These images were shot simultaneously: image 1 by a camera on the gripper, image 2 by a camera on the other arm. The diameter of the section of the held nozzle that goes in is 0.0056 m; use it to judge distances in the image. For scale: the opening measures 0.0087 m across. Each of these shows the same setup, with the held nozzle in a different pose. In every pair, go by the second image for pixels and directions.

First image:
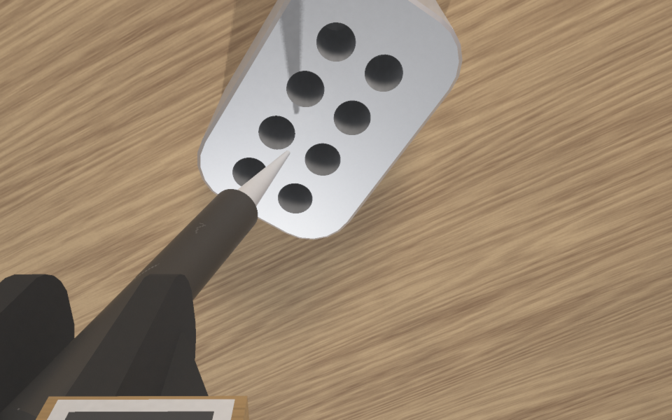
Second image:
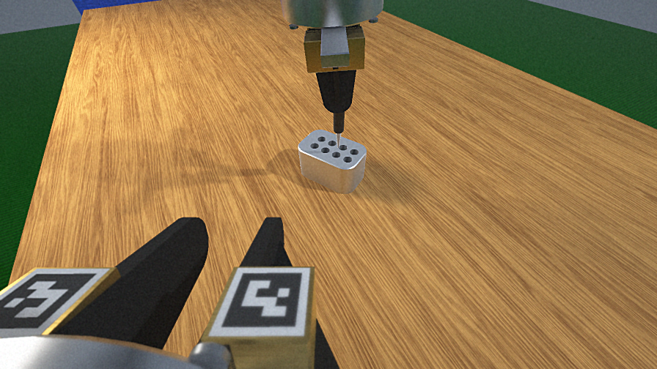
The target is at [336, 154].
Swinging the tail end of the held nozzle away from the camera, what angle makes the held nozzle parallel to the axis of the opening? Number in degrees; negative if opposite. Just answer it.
17

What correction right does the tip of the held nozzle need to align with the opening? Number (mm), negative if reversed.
-2

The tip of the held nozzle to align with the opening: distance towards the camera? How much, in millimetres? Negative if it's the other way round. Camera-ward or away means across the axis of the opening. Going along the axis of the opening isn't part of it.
3

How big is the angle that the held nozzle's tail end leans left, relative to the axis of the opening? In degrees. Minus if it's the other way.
0
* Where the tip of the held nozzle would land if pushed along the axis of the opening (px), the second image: [338, 152]

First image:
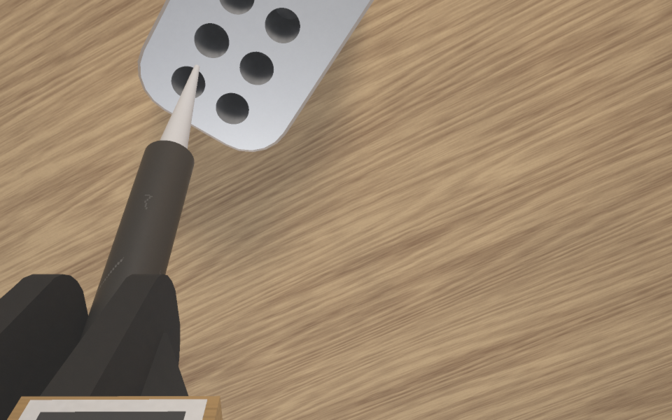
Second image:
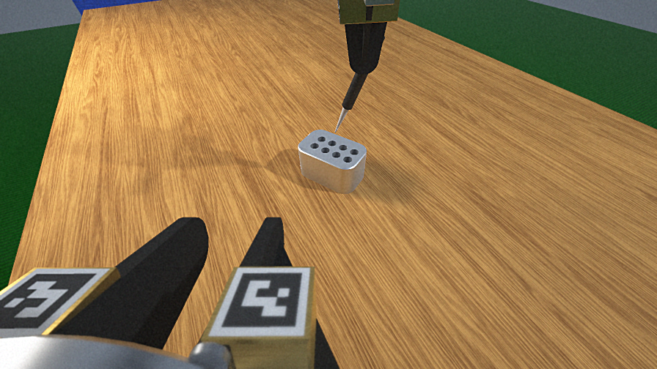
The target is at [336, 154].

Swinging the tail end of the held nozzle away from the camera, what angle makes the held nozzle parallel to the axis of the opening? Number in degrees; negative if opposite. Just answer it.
2

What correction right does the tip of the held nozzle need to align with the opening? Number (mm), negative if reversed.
1

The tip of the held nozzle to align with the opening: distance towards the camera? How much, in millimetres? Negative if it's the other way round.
1

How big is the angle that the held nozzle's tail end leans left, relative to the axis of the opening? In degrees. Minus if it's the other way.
-20
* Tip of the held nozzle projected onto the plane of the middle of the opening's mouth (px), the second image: [335, 153]

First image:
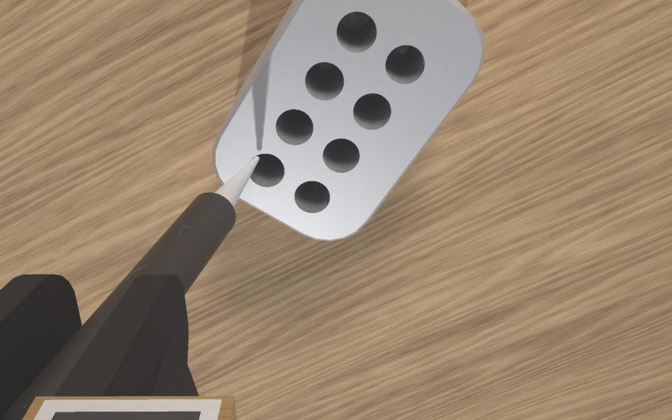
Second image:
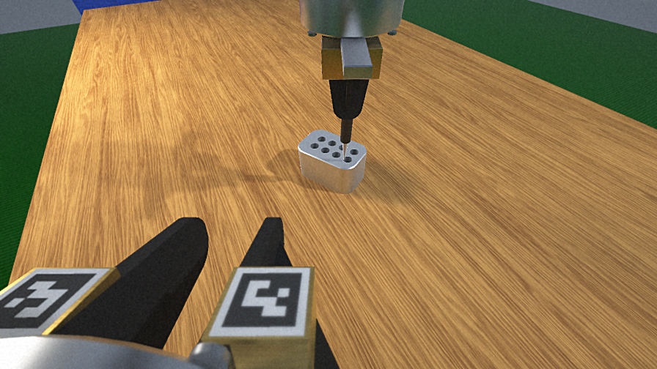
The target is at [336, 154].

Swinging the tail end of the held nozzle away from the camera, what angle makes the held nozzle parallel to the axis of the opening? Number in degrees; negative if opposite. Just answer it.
11

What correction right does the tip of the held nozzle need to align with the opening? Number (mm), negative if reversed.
-7

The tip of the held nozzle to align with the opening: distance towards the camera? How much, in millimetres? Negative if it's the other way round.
-8

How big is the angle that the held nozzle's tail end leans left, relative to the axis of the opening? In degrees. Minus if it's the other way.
-1
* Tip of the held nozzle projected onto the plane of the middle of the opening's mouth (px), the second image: [343, 160]
